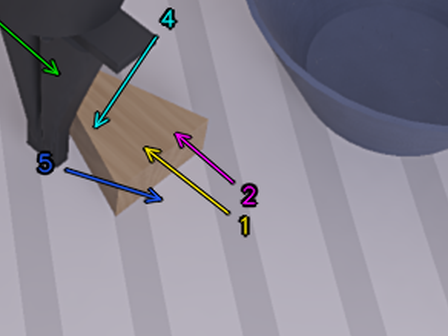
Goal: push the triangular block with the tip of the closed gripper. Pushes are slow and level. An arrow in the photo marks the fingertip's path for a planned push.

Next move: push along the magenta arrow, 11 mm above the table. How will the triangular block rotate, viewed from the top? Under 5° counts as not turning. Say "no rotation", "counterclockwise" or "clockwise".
counterclockwise
